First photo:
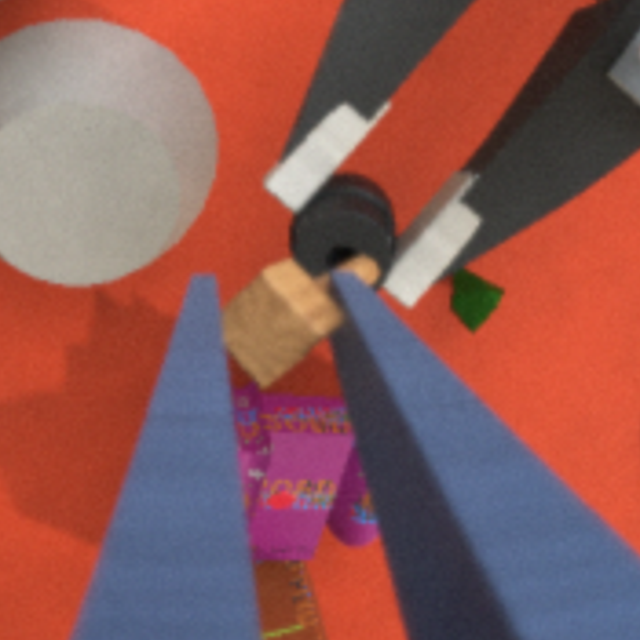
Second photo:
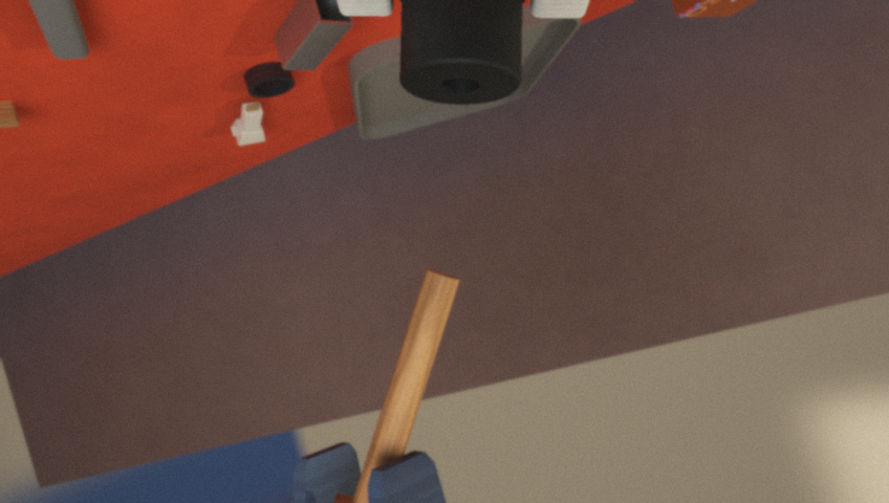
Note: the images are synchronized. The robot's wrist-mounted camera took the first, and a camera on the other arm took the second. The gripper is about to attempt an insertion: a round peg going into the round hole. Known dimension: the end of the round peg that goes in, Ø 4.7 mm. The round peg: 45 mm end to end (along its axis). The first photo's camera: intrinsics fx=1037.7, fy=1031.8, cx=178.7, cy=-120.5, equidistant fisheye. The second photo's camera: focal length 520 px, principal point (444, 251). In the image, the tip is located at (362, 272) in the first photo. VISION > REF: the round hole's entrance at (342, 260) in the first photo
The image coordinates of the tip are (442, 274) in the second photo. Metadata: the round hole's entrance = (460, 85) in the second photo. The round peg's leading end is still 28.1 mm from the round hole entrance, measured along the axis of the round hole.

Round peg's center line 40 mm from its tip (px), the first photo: (277, 321)
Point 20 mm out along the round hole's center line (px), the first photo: (341, 294)
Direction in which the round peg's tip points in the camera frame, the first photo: [0.41, 0.21, 0.89]
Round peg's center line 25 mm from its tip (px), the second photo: (387, 449)
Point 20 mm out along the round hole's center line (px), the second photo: (457, 219)
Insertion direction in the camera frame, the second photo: [0.02, -1.00, 0.04]
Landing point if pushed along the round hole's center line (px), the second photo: (447, 67)
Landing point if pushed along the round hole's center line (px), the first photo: (360, 226)

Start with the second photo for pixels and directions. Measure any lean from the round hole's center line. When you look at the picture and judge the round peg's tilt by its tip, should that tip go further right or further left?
The tip should go further left.

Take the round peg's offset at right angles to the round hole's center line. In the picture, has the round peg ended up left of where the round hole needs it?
Yes

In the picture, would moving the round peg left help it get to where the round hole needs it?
No

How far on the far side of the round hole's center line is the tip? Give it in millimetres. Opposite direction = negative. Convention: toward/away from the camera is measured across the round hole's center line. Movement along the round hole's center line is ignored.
-7

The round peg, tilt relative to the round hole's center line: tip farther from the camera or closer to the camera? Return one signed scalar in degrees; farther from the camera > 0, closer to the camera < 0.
-4

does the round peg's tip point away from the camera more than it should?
no
